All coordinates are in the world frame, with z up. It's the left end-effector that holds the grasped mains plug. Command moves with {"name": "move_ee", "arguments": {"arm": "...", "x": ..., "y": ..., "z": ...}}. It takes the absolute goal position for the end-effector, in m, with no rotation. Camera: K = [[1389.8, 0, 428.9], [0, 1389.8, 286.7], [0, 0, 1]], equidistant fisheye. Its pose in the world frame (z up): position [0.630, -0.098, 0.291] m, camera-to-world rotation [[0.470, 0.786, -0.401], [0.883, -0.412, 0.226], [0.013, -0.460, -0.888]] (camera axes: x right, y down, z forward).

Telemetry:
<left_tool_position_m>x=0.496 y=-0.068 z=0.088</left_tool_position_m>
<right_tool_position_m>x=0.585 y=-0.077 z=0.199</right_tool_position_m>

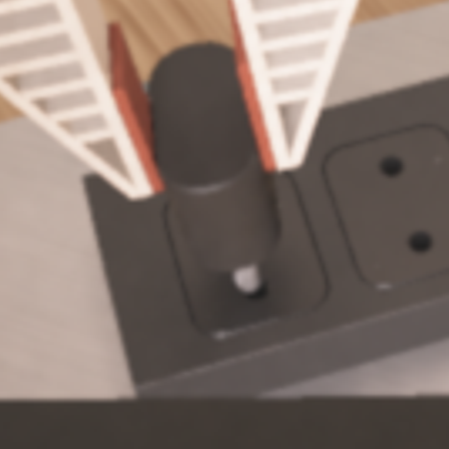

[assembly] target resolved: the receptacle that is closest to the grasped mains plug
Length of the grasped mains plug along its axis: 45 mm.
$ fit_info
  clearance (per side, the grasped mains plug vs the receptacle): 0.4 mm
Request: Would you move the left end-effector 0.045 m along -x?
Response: {"name": "move_ee", "arguments": {"arm": "left", "x": 0.451, "y": -0.068, "z": 0.088}}
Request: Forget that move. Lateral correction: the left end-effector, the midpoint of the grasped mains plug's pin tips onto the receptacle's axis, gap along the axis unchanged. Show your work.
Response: Now at x=0.496 y=-0.068 z=0.088
Move by x=-0.001 y=0.000 z=0.000
x: 0.496 - 0.001 = 0.495
y: -0.068 + 0.000 = -0.068
z: 0.088 + 0.000 = 0.088
=> {"name": "move_ee", "arguments": {"arm": "left", "x": 0.495, "y": -0.068, "z": 0.088}}
